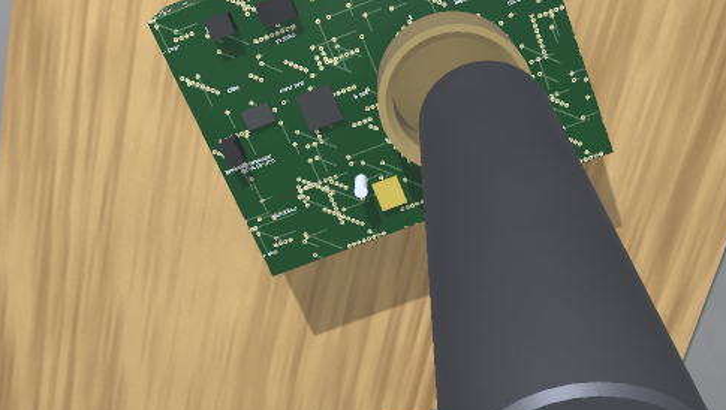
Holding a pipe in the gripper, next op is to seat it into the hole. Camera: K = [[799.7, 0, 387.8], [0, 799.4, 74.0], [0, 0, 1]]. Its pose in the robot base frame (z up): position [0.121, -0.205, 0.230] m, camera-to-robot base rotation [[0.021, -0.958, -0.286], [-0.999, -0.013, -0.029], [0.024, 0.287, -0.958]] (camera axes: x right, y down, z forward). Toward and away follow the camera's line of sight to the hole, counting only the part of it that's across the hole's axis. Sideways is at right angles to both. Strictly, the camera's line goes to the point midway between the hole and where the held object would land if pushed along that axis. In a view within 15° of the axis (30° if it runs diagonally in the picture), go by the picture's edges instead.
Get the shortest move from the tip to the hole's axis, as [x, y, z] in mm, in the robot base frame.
[-1.1, 4.5, 0.0]

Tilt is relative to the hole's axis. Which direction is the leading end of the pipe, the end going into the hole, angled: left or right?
right

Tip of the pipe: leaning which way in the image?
Right

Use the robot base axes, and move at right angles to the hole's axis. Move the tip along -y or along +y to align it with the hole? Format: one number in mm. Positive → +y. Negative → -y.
5
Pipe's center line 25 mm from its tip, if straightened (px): [502, 166]
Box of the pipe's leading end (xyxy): [418, 60, 552, 184]
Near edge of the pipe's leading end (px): [463, 64]
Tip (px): [485, 124]
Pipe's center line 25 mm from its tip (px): [498, 171]
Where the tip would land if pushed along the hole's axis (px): [474, 96]

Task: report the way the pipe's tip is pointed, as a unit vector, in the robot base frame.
[0.04, -0.03, -1.00]

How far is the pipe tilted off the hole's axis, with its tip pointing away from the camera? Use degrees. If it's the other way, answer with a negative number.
-1

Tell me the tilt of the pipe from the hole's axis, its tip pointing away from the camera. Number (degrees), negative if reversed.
-1
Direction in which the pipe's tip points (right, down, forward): [0.01, -0.32, 0.95]
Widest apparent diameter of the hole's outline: 127 px
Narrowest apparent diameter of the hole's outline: 118 px
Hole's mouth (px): [456, 100]
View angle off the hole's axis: 20°
